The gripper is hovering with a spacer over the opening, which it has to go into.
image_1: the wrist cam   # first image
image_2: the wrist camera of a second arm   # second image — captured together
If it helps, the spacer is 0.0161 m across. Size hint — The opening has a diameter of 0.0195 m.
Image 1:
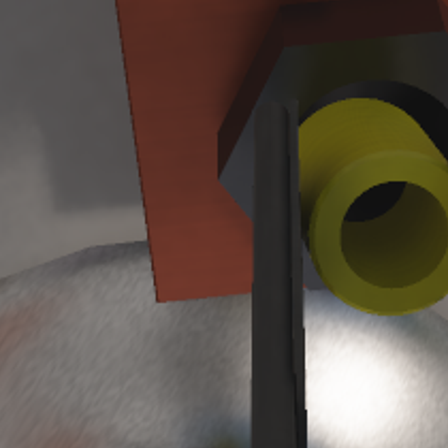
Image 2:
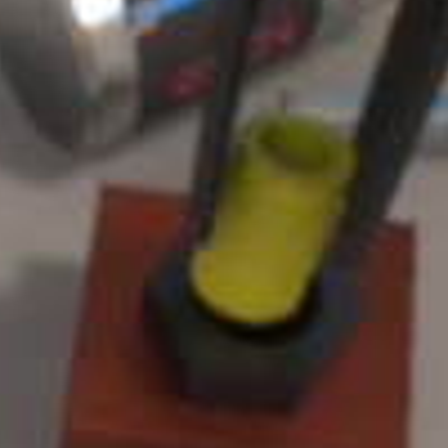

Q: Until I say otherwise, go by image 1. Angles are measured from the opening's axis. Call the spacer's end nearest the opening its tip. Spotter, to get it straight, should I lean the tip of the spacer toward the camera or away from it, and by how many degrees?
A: Toward the camera, 12°
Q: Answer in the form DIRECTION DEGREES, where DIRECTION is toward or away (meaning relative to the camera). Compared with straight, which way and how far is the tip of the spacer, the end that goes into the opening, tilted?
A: away 12
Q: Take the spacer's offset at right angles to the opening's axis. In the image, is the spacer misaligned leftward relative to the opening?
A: Yes
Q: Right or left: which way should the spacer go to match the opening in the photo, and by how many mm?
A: Right, 1.9 mm
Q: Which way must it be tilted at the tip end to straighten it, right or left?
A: right
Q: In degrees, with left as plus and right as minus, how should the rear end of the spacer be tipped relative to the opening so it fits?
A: +6°
